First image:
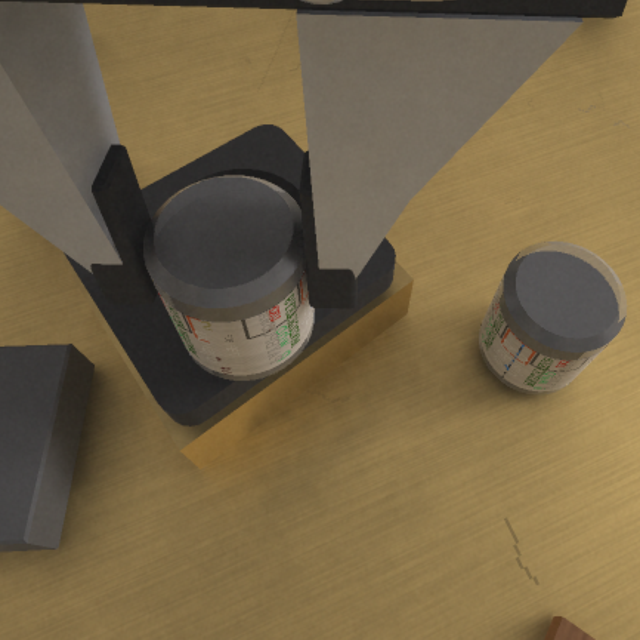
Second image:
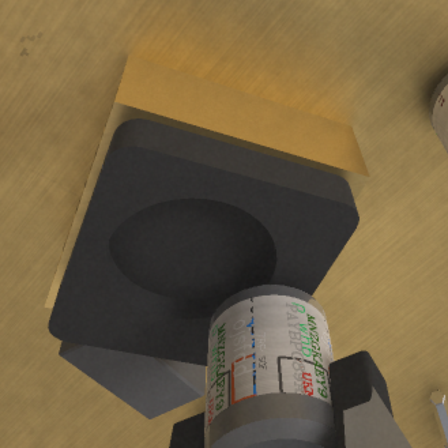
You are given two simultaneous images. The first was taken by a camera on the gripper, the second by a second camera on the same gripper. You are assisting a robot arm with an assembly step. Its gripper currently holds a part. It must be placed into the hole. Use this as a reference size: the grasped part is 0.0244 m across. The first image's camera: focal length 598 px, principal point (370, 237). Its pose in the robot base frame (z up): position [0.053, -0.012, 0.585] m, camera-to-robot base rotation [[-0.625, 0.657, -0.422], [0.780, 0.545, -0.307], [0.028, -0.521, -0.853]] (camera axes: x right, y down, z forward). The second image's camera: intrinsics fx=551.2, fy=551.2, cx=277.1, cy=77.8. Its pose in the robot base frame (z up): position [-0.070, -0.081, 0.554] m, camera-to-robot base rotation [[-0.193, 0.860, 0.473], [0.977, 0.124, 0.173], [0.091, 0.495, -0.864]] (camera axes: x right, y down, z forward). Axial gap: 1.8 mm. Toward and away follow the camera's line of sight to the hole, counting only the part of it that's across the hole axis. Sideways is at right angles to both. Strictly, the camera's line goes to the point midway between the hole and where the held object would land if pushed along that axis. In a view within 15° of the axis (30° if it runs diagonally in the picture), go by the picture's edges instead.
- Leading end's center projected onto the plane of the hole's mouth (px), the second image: (267, 312)
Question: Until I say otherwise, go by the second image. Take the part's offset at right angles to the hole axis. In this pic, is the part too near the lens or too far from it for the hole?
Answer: Too far
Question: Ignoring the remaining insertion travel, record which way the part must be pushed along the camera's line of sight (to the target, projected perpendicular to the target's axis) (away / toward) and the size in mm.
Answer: Toward, 16.1 mm
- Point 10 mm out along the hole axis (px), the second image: (189, 306)
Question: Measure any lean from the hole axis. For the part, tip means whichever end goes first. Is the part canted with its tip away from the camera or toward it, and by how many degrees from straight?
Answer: Tip away from the camera, 3°
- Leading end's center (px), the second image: (267, 319)
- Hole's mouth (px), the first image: (236, 232)
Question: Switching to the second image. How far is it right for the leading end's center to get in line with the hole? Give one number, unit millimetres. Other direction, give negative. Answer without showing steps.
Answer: -15.2
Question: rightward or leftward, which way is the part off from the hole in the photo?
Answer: rightward
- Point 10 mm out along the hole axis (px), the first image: (227, 205)
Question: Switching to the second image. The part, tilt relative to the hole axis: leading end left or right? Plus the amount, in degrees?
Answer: Right, 1°
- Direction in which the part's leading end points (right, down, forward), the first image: [-0.04, 0.57, 0.82]
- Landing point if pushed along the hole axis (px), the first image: (251, 327)
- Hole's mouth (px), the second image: (191, 263)
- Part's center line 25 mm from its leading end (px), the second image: (276, 441)
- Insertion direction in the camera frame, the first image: [-0.03, 0.52, 0.85]
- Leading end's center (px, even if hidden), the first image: (250, 323)
